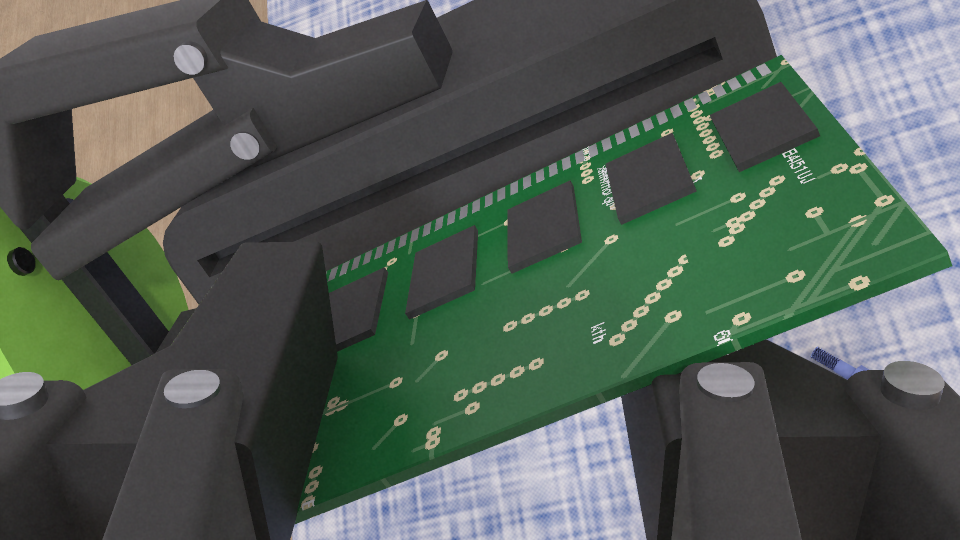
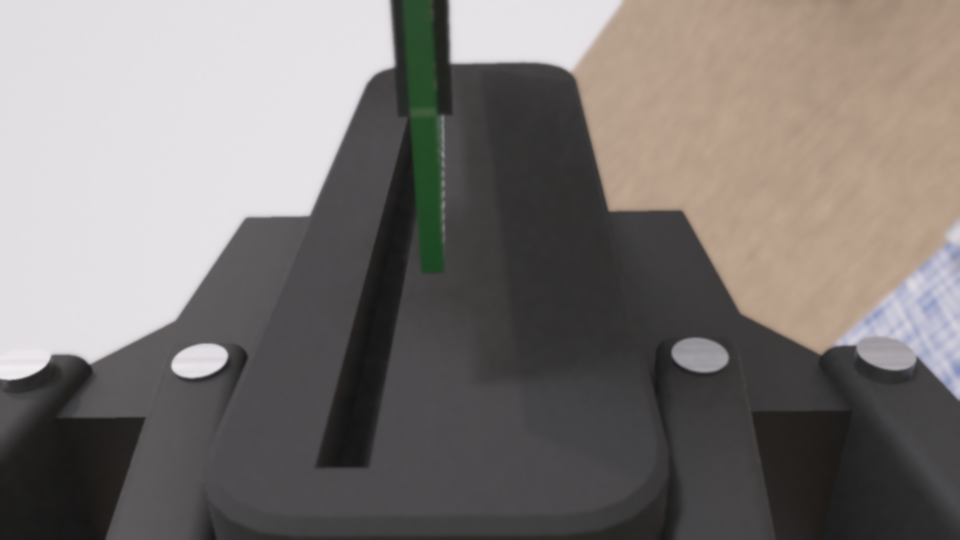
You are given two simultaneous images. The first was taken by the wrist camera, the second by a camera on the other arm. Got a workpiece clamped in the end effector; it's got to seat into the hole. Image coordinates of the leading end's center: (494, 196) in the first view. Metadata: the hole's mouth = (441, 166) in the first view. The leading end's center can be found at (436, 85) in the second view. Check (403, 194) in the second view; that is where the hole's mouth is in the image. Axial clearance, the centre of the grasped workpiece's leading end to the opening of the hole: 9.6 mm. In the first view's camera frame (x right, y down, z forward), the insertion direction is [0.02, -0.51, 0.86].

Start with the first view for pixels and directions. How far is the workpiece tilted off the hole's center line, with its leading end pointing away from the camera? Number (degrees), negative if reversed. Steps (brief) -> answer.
If it were straight, the workpiece would be seen about 26° from end-on
It's seen about 26° from end-on
Its tail end leans 26 - 26 = 0°
So: 0

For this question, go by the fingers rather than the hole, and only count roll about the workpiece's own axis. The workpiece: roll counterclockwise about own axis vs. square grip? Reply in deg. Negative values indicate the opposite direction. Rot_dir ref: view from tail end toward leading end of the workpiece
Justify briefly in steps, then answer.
Across its leading end, its midline runs from (262, 306) to (768, 66)
Square in the fingers, that would run from (213, 201) to (782, 190)
So it's rolled about 26° counterclockwise
So: 26

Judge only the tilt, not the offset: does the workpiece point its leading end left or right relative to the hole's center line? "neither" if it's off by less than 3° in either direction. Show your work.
Leading end at (494, 196)
50 mm back along its center line: (489, 429)
If it were straight, that would be at (489, 429)
The difference has a component of 0.0 px right
At about 10.52 px/mm, that's 0.0 / 10.52 = 0.0 mm
Its tail end leans asin(0.0 / 50) = 0° that way
So: neither

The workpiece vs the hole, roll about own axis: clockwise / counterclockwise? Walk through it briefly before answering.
Across its leading end, its midline runs from (262, 306) to (768, 66)
Matched to the hole, that would run from (254, 295) to (773, 81)
So it's rolled about 3° counterclockwise
So: Counterclockwise
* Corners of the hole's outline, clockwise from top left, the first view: (198, 259), (713, 37), (721, 60), (210, 277)
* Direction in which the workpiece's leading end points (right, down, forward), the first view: [0.02, -0.51, 0.86]
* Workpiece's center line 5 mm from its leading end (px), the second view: (434, 39)
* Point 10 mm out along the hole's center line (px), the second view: (397, 104)
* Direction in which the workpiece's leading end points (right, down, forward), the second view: [0.03, 0.88, 0.48]
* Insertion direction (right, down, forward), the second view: [0.03, 0.88, 0.48]
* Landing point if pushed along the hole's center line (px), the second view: (440, 168)
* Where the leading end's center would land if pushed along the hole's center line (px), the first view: (495, 168)
